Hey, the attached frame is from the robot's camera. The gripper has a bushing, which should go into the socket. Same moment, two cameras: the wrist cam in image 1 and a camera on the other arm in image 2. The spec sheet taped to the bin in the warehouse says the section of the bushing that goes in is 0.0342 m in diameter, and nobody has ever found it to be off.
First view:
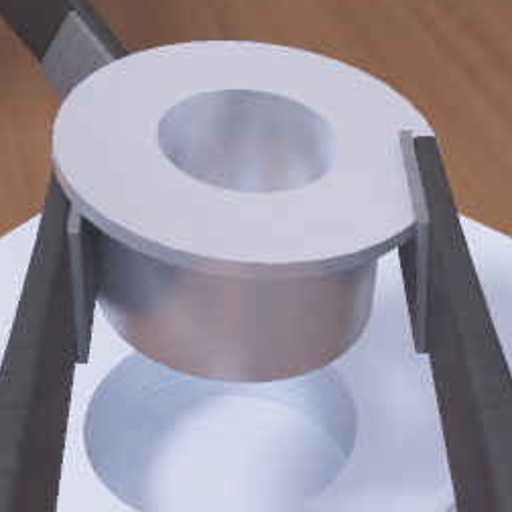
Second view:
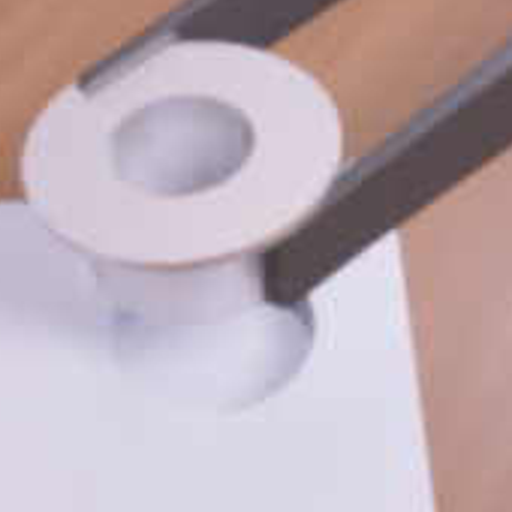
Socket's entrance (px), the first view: (220, 418)
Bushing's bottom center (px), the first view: (233, 283)
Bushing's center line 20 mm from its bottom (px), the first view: (248, 141)
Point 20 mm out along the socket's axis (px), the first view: (215, 285)
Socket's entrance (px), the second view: (212, 323)
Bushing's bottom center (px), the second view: (197, 240)
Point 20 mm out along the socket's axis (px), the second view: (206, 249)
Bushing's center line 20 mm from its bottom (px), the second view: (180, 146)
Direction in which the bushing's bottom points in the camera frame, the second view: [0.11, 0.68, 0.72]
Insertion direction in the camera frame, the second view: [0.04, 0.62, 0.78]
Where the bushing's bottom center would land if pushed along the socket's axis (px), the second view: (203, 315)
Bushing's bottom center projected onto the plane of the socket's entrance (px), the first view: (237, 417)
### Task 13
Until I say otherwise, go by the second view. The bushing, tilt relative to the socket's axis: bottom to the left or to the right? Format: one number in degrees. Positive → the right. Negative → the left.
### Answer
4
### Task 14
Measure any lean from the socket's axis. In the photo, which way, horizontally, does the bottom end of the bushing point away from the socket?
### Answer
Right
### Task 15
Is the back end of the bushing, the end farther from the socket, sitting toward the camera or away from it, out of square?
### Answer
Away from it
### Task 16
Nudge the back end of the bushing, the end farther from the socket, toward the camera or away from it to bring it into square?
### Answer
Toward the camera
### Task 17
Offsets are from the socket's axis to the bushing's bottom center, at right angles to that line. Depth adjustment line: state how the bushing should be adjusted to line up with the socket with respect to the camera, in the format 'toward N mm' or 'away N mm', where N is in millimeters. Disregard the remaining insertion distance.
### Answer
toward 1.7 mm
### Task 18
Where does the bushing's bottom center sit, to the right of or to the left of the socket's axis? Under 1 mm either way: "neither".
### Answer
Left
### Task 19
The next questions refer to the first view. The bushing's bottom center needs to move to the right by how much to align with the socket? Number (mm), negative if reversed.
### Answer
-2.2
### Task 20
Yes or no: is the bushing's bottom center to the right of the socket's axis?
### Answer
Yes
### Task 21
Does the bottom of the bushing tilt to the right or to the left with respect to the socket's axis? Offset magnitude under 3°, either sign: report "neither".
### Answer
Left
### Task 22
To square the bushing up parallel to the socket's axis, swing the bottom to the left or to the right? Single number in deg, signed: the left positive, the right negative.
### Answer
-6
